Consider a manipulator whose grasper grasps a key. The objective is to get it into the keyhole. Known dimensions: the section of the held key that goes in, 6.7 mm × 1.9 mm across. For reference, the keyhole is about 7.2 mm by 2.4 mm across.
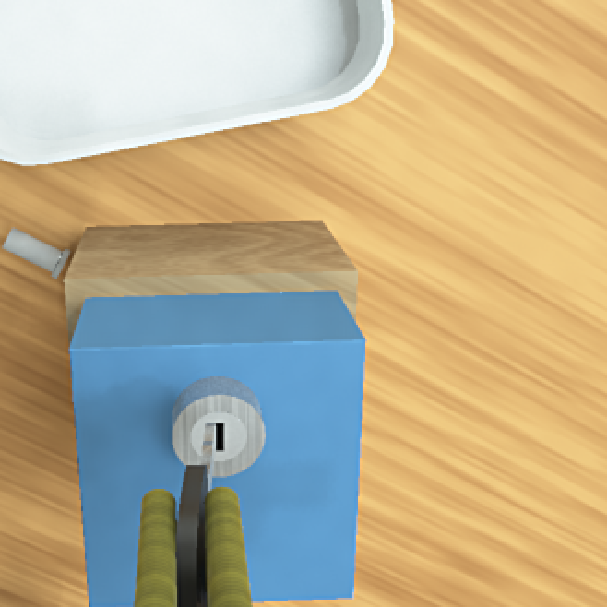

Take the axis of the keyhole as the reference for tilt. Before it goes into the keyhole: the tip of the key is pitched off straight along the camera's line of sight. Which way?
Away from the lens

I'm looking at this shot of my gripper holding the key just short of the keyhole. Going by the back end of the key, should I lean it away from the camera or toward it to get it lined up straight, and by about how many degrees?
Away from the camera, 5°

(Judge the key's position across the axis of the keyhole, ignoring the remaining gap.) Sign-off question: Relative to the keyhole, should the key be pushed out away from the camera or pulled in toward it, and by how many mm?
Out away from the camera, 8.0 mm

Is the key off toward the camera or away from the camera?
toward the camera

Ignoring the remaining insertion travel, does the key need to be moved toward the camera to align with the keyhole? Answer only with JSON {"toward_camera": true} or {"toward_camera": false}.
{"toward_camera": false}

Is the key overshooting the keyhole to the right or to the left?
left

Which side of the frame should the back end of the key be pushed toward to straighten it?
Right
